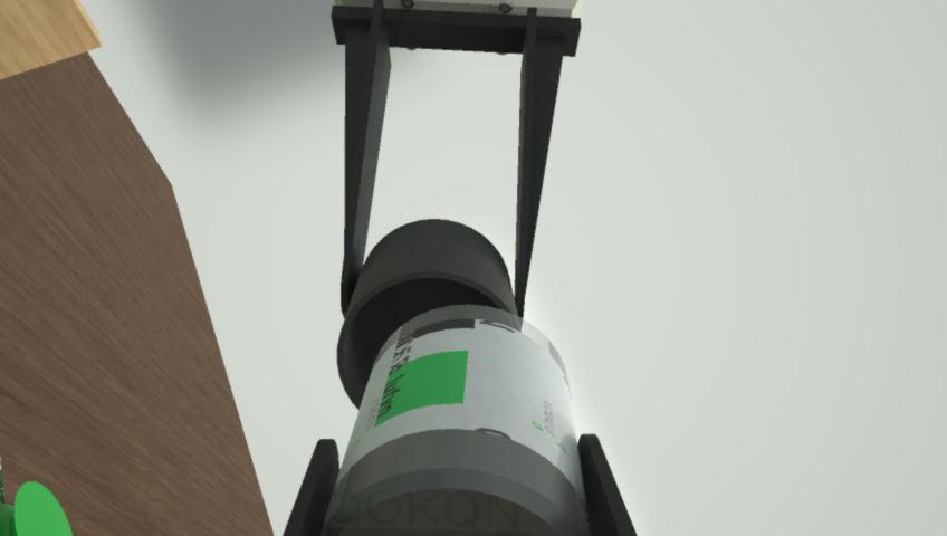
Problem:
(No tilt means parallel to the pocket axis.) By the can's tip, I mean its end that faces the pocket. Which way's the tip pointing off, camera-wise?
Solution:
Toward the camera.

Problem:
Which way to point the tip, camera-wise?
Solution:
Away from the camera.

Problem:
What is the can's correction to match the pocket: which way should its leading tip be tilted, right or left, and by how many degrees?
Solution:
Left, 4 degrees

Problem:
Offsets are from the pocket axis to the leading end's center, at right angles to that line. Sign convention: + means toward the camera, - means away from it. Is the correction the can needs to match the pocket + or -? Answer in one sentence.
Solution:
The correction is -.

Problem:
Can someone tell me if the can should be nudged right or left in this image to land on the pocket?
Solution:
It should be nudged left.
